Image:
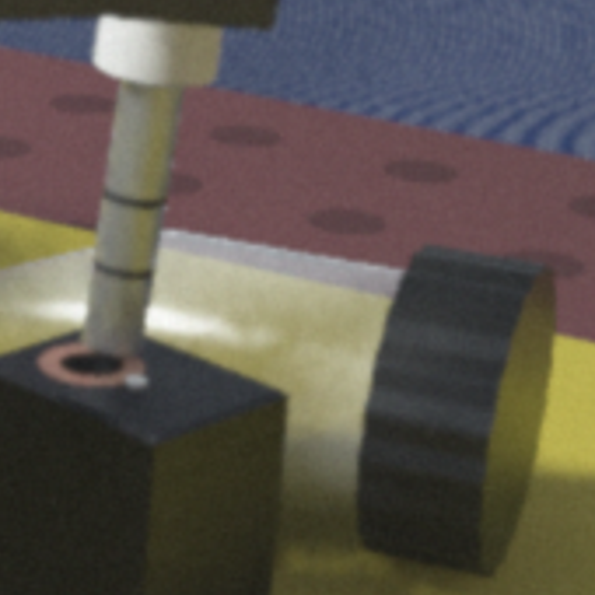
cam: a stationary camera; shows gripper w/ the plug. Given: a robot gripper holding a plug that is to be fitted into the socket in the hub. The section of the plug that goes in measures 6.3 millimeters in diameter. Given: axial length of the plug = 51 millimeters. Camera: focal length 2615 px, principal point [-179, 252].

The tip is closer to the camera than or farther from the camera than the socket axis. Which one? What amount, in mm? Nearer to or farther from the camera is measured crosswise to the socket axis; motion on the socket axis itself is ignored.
3 mm farther
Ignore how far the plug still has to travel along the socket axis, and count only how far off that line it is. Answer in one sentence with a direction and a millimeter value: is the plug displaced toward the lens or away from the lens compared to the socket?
It is displaced 3 mm away from the lens.
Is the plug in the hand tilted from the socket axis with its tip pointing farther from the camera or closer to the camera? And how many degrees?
1° closer
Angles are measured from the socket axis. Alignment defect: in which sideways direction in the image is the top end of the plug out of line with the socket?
Right
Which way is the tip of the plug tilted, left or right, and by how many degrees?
Left, 5 degrees
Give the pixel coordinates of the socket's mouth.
[91, 364]
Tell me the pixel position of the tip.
[110, 351]
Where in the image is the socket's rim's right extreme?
[124, 367]
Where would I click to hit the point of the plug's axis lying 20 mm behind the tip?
[139, 165]
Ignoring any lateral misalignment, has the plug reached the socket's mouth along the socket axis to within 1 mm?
yes
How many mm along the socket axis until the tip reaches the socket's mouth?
0 mm
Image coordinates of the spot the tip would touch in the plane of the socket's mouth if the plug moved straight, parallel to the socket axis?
[110, 354]
